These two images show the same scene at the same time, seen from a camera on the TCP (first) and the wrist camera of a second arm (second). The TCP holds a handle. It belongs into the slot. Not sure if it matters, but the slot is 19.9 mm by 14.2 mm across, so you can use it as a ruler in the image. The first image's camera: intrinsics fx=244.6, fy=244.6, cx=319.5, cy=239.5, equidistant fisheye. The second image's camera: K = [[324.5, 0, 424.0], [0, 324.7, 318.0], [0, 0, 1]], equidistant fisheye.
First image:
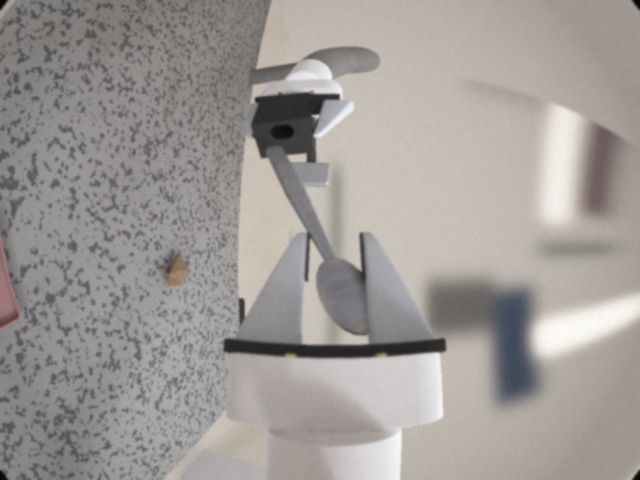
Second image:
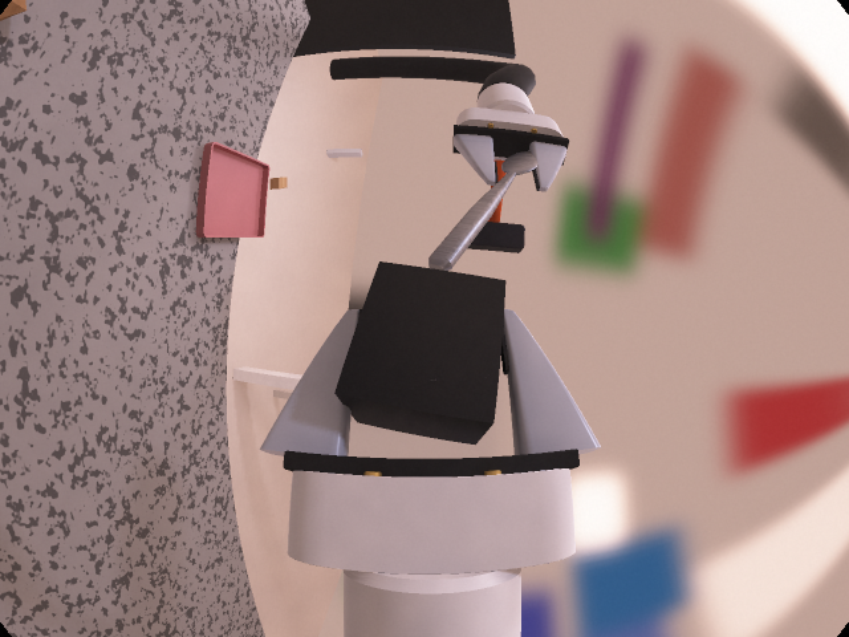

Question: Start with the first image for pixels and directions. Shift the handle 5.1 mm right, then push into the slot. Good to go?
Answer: No. Tilt the handle's rear end 20° left and 7° away from the camera, pivoting on its leading end. Roll it 18° counterclockwise, as seen from its rear end. Then make that move, and guide it straight in.
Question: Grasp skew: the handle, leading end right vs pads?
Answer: no
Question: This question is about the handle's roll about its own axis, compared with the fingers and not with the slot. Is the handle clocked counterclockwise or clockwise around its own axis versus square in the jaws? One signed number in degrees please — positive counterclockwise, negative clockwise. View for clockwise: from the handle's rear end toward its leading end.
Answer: -16
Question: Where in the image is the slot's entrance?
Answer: x=282, y=132
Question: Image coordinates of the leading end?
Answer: x=273, y=148
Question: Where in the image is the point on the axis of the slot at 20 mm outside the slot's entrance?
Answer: x=280, y=146
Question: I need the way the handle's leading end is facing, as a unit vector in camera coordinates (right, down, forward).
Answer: [-0.39, -0.76, 0.51]
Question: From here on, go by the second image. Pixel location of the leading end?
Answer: x=435, y=268
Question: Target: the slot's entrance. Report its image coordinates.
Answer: x=439, y=307
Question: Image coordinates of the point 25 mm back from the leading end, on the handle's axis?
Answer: x=460, y=237
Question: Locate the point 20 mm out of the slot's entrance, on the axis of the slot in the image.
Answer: x=446, y=272
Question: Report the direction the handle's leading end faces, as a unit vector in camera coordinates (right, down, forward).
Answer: [-0.53, 0.72, -0.45]
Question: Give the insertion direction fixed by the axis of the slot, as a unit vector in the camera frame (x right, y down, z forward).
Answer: [-0.19, 0.83, -0.52]
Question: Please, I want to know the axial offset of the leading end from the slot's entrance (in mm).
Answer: 21.8
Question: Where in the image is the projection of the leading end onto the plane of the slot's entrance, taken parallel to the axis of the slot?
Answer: x=427, y=305
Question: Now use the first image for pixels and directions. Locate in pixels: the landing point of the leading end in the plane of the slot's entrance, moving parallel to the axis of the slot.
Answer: x=275, y=133
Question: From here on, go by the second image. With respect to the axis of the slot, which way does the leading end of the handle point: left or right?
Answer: left
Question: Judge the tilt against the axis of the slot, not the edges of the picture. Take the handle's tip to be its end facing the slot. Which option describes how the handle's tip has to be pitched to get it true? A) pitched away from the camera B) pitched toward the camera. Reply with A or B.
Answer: B
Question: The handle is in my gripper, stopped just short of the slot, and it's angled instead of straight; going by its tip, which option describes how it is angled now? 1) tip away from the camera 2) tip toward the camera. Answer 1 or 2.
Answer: 1
